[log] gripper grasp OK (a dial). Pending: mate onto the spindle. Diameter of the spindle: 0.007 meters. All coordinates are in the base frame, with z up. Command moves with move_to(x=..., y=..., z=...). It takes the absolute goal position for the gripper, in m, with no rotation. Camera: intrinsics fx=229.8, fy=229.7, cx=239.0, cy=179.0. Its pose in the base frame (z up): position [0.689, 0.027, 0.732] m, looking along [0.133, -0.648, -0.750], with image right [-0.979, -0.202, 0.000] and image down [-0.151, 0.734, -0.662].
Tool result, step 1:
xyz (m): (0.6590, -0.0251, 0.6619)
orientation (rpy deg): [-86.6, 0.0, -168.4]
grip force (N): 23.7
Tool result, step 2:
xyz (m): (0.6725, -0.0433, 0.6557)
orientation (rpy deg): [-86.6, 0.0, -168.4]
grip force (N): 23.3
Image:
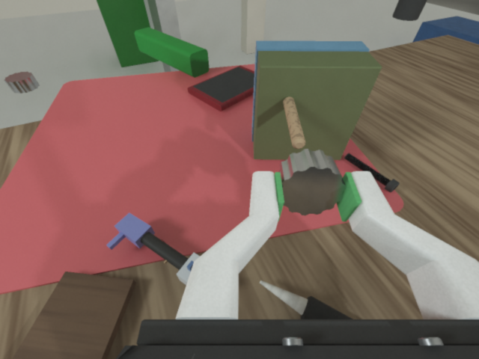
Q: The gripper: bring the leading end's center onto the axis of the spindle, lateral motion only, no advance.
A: move_to(x=0.6724, y=-0.0433, z=0.6557)
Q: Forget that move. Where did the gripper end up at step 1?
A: (0.6590, -0.0251, 0.6619)
